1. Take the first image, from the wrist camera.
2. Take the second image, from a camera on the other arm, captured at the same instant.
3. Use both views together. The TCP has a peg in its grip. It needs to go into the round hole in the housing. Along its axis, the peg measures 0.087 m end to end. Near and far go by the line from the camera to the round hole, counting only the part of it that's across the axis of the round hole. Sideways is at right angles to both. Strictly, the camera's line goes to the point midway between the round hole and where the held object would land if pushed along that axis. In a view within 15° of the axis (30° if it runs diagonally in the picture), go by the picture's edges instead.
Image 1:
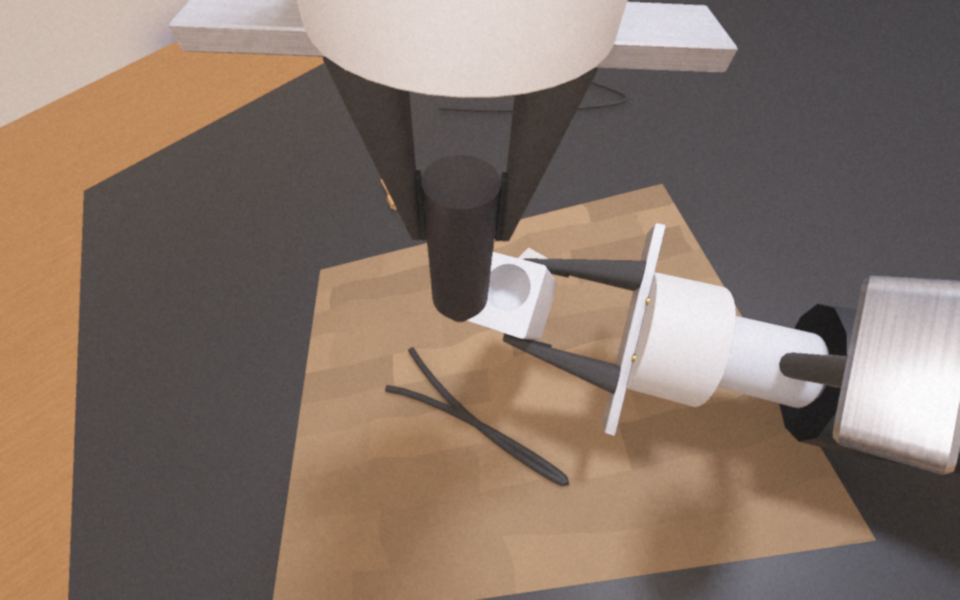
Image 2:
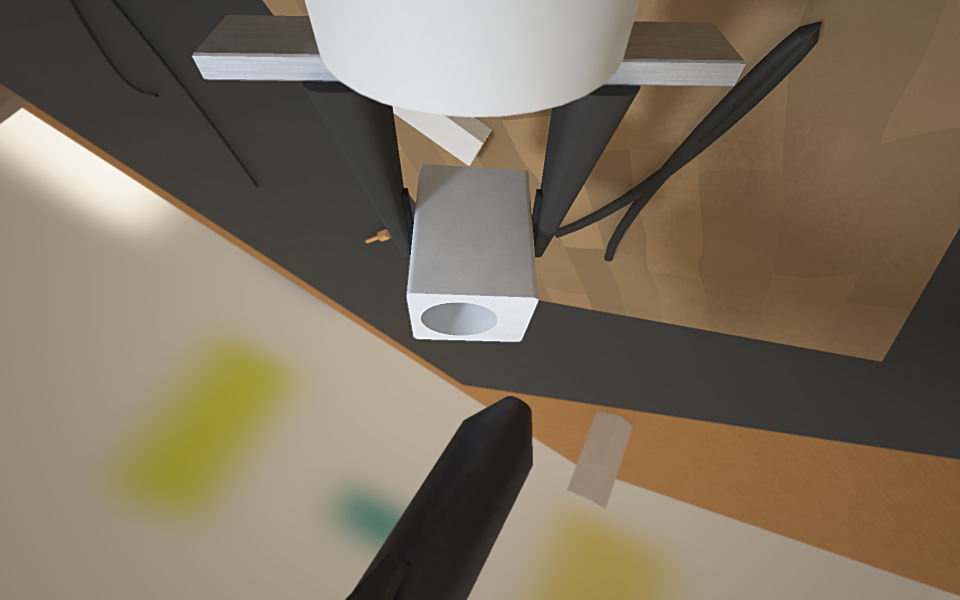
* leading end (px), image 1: [460, 313]
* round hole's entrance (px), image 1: [507, 287]
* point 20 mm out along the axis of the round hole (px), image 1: [498, 281]
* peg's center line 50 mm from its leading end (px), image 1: [460, 251]
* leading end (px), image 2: [518, 405]
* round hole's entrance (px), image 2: [459, 320]
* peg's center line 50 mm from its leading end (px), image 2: [439, 544]
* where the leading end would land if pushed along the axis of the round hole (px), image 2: [515, 335]
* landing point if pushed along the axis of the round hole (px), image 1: [475, 317]
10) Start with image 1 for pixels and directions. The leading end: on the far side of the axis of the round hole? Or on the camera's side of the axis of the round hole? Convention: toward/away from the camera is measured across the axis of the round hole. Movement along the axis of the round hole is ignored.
far side
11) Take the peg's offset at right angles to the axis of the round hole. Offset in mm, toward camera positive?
-10.6 mm
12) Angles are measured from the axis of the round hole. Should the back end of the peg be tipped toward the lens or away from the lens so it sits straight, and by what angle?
Away from the lens, 8°
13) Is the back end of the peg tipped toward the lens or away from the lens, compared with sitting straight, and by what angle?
Toward the lens, 8°
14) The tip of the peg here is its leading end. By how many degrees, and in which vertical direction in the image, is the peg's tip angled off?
32° down
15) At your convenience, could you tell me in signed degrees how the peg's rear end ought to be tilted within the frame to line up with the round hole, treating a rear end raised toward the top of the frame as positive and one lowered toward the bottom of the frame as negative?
-32°
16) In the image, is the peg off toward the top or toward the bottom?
Bottom
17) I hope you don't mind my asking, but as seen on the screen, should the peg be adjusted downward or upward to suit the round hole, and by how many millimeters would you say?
Upward, 23.1 mm
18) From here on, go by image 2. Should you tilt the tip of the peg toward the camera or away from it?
toward
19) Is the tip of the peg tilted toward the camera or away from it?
away
